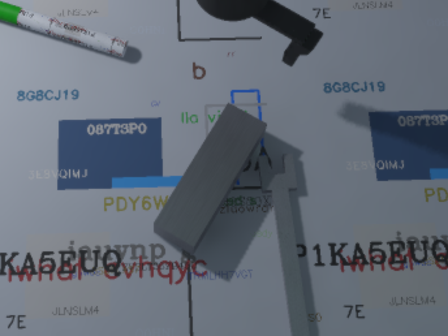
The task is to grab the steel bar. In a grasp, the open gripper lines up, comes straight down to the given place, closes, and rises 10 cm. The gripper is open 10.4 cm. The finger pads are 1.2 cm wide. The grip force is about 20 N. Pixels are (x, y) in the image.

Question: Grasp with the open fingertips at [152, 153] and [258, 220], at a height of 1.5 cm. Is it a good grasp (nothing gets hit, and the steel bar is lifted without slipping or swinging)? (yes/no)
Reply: yes
